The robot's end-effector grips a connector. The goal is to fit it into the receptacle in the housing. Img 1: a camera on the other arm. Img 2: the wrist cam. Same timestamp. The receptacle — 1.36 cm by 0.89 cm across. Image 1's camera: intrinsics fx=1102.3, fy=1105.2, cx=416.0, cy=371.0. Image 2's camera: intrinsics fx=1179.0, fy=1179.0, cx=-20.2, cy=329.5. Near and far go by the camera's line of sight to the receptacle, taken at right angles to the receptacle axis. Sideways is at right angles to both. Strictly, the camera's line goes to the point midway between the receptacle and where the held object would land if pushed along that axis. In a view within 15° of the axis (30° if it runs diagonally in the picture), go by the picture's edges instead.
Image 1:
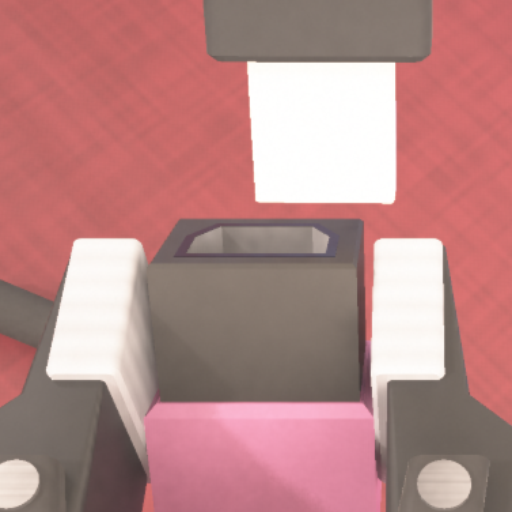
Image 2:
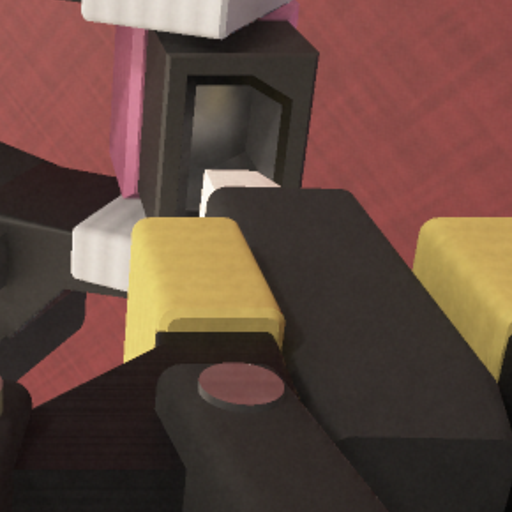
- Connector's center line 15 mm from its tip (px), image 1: [324, 34]
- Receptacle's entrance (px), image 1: [261, 239]
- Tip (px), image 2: [238, 231]
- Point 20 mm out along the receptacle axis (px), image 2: [276, 224]

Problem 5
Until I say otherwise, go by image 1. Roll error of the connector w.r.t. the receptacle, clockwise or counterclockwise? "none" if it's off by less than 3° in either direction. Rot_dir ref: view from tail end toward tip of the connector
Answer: none

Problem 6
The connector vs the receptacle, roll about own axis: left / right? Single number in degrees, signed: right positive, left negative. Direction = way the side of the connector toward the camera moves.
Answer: -1
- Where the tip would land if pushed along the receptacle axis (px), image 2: [229, 213]
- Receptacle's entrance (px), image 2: [233, 149]
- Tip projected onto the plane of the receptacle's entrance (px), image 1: [330, 238]
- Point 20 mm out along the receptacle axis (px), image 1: [248, 34]
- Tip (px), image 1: [329, 191]
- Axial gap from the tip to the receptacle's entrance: 4.9 mm
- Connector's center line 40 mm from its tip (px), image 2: [345, 446]
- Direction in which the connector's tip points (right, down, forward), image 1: [0.00, 0.91, 0.42]
